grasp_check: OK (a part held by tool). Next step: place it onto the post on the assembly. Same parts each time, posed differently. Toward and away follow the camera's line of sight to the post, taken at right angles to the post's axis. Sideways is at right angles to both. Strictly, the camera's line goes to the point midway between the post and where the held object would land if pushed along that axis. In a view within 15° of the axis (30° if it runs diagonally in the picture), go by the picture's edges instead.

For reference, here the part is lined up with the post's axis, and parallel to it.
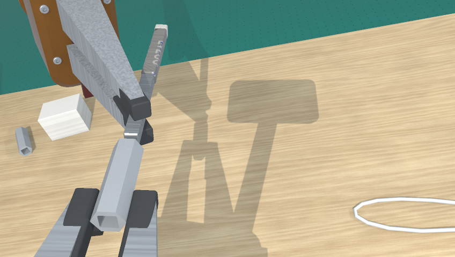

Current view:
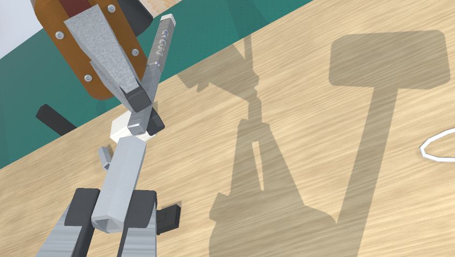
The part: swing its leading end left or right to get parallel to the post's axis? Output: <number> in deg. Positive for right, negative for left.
-1.0
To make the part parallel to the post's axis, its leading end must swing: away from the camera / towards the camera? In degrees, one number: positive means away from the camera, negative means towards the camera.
+3.4
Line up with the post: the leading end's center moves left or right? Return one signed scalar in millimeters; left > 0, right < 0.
+0.5
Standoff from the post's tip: 11.9 mm

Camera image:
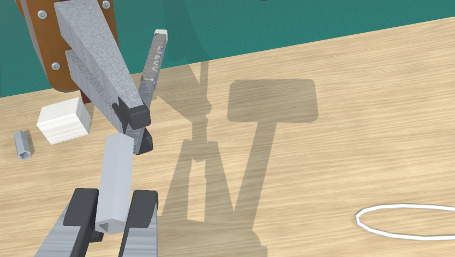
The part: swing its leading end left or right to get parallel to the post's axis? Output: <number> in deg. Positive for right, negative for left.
+8.9
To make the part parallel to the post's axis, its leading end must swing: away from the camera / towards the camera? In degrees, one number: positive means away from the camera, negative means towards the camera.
+8.0
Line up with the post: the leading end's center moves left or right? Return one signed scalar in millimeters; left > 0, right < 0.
-4.9
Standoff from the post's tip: 1.3 mm

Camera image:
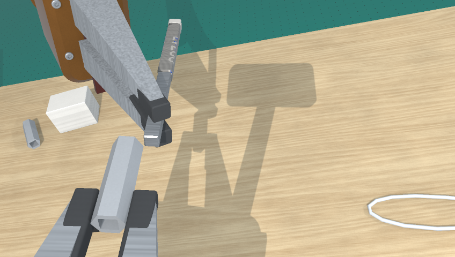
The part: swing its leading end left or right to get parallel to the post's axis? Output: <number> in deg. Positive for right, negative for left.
+0.7
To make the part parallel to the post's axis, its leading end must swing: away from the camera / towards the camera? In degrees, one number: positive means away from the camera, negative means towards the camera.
+2.6
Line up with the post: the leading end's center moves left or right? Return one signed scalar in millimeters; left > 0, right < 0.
-9.0
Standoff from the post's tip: 2.5 mm

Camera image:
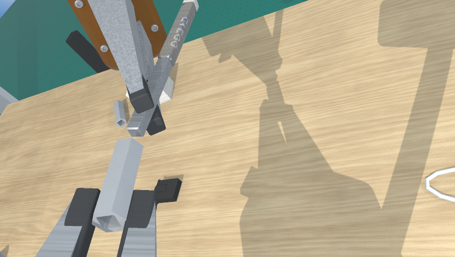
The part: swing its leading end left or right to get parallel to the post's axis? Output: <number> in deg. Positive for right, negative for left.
+5.5
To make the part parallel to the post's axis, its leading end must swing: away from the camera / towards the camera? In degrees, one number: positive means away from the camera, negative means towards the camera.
-13.5
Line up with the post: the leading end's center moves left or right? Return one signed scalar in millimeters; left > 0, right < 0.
+0.5
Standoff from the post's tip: 10.3 mm

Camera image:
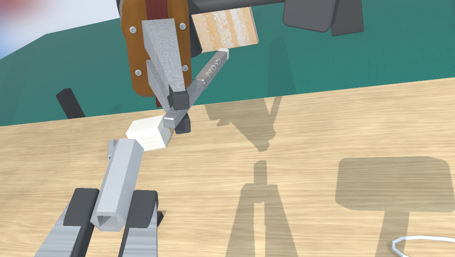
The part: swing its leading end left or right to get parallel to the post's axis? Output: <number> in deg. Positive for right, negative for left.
+17.4
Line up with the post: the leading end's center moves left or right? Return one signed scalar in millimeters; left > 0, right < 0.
-7.0
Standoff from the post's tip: 41.2 mm

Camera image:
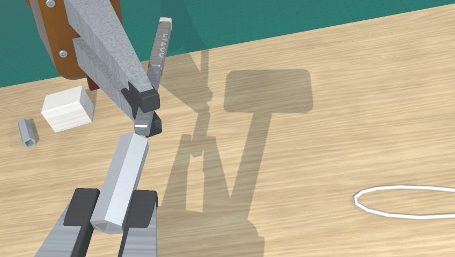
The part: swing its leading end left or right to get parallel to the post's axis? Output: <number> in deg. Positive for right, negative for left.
-4.0
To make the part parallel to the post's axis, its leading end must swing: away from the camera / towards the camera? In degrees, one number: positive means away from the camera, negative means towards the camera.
+12.1
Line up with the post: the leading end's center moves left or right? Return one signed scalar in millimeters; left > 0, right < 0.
-1.5
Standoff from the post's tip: 12.9 mm

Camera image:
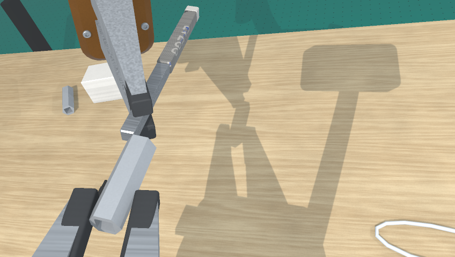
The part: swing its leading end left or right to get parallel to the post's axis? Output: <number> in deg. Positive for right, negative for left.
+0.8
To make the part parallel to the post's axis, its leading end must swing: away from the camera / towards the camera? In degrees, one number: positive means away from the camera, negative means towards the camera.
+2.6
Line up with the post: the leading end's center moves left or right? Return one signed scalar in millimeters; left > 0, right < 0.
+6.5
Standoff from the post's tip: 1.5 mm
